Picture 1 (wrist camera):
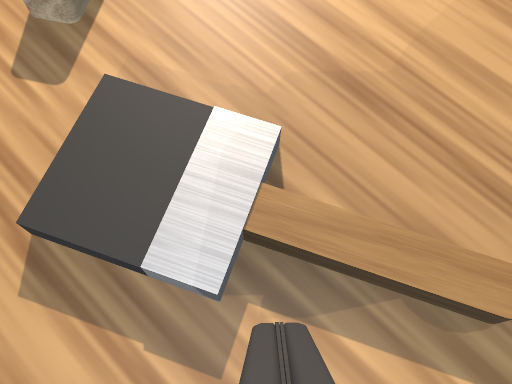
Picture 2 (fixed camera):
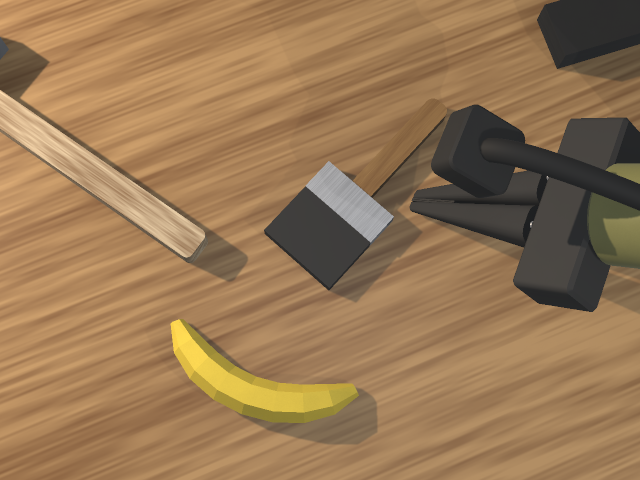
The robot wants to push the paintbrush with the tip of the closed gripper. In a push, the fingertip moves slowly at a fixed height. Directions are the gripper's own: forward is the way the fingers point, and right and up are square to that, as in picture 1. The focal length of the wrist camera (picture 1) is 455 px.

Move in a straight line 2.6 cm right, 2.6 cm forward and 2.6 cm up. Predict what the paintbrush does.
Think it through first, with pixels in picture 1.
The push goes from [279, 327] to [348, 217].
In picture 1, it goes mostly up.
The center of mass is at [227, 203].
The push's line passes right of the center of mass.
Pushing up, right of the center of mass, turns it counterclockwise.
Answer: It slides, and turns counterclockwise by about 15° (seen from above).
